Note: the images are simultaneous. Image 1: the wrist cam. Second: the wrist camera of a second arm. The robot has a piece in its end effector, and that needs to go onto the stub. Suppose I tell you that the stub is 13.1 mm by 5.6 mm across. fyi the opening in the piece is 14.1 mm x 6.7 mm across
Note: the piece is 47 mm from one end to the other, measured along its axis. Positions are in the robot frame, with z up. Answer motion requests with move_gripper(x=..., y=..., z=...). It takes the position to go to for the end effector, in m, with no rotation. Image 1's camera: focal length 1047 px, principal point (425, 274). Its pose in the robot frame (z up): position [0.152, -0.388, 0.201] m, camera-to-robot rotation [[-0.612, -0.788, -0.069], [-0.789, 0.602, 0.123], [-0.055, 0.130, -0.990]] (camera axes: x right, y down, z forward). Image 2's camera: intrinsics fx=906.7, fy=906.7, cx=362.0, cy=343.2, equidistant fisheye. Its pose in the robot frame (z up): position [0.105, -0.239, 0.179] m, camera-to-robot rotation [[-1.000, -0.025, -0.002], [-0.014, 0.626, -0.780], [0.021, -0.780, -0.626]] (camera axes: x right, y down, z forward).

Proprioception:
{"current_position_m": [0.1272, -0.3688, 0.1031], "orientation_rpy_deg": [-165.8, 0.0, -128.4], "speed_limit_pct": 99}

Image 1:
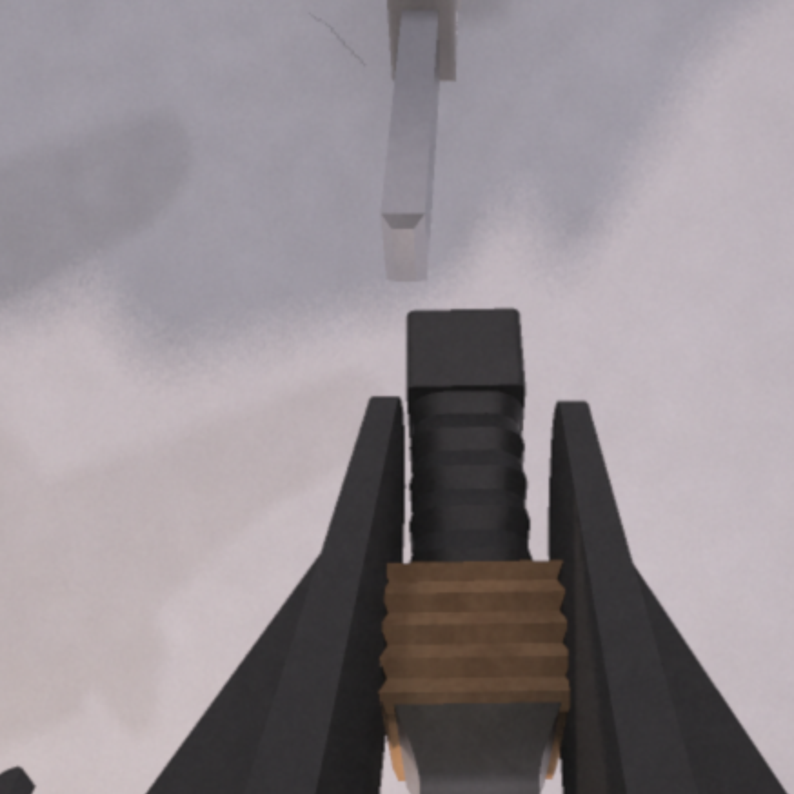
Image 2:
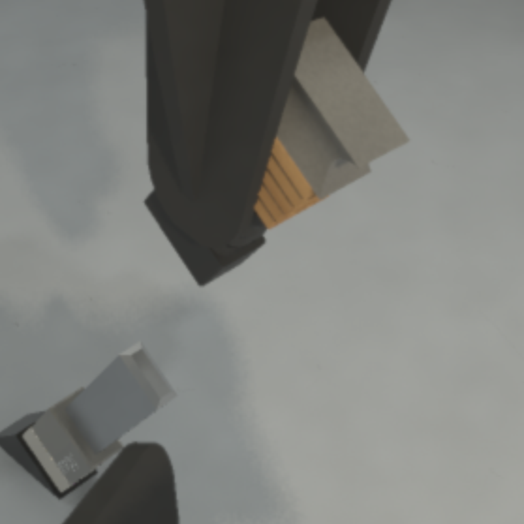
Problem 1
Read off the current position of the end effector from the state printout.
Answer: [0.1272, -0.3688, 0.1031]
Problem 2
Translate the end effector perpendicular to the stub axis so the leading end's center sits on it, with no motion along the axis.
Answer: move_gripper(x=0.1236, y=-0.3552, z=0.0930)
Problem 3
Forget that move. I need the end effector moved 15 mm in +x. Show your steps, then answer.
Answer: Now at [0.1272, -0.3688, 0.1031]
Move by [0.0150, 0.0000, 0.0000]
x: 0.1272 + 0.0150 = 0.1422
y: -0.3688 + 0.0000 = -0.3688
z: 0.1031 + 0.0000 = 0.1031
Final answer: move_gripper(x=0.1422, y=-0.3688, z=0.1031)
